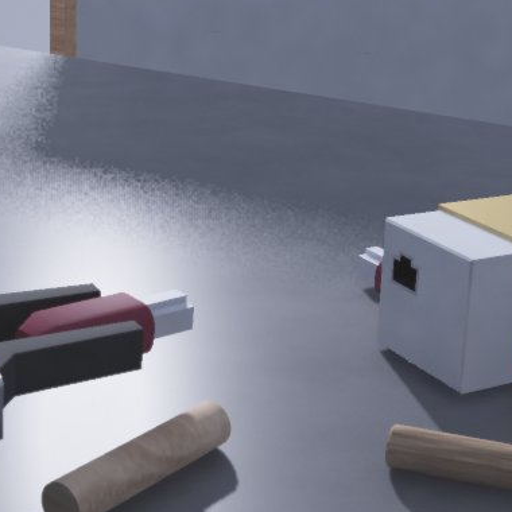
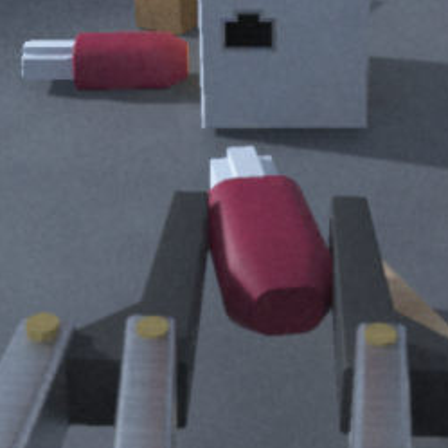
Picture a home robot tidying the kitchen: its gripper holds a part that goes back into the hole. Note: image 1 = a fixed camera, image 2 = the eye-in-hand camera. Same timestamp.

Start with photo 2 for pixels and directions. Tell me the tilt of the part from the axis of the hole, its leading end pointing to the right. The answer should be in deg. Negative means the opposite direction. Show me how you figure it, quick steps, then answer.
Leading end at x=240, y=172
30 mm back along its center line: x=268, y=253
If it were straight, that would be at x=233, y=255
The difference has a component of 34.6 px to the right
At about 5.91 px/mm, that's 34.6 / 5.91 = 5.9 mm
Its tail end leans asin(5.9 / 30) = 11° that way, so its leading end points to the left
=> -11

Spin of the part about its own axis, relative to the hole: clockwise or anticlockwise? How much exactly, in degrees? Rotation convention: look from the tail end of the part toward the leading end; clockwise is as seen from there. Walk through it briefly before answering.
Across its leading end, its midline runs from x=210, y=174 to x=269, y=170
Matched to the hole, that would run from x=210, y=174 to x=269, y=169
So it's rolled about 2° clockwise
=> Clockwise, 2°

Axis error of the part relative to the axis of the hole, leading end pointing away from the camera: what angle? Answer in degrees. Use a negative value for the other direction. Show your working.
Leading end at x=240, y=172
30 mm back along its center line: x=268, y=253
If it were straight, that would be at x=233, y=255
The difference has a component of 3.9 px nearer to the camera
At about 5.11 px/mm, that's 3.9 / 5.11 = 0.8 mm
Its tail end leans asin(0.8 / 30) = 2° that way, so its leading end points further from the camera
=> 2
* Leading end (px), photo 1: x=180, y=310
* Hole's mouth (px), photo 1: x=404, y=274
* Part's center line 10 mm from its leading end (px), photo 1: x=150, y=318
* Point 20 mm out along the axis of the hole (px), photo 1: x=349, y=283
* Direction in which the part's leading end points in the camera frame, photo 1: [0.71, -0.14, 0.69]
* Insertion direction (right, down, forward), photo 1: [0.84, -0.09, 0.54]
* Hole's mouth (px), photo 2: x=248, y=34
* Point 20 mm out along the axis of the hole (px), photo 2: x=246, y=64
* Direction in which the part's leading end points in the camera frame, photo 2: [-0.18, -0.36, 0.92]
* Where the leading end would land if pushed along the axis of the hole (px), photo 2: x=251, y=33
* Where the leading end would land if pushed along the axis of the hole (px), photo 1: x=406, y=274
